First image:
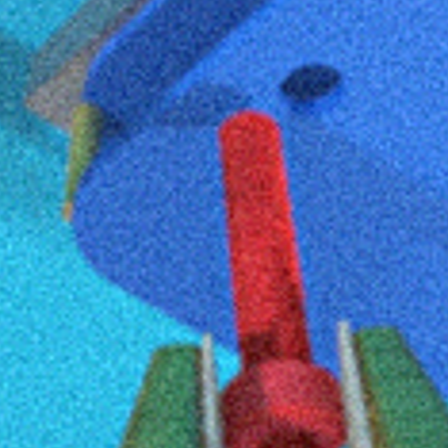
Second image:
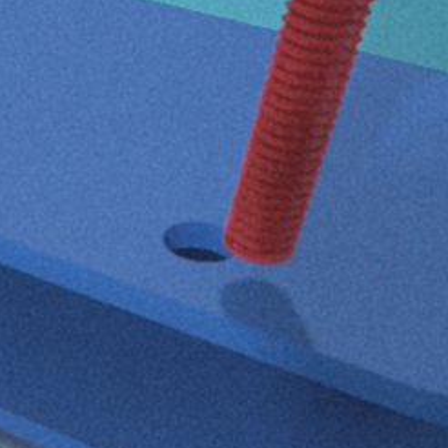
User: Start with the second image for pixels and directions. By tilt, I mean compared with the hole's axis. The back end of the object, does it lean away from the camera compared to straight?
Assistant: Yes
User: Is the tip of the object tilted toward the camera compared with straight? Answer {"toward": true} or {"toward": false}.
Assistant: {"toward": true}
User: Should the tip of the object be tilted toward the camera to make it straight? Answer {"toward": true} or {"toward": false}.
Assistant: {"toward": false}
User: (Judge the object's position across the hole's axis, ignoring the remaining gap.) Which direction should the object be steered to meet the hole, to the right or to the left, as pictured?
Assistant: It should be steered to the left.
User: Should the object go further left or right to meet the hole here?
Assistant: left
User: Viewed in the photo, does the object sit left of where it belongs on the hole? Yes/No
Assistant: No
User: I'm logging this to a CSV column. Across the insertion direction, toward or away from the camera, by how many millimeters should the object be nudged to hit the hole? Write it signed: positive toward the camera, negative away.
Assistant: -6.9
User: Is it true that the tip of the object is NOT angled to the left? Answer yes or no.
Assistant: no
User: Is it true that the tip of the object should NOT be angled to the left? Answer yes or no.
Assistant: yes
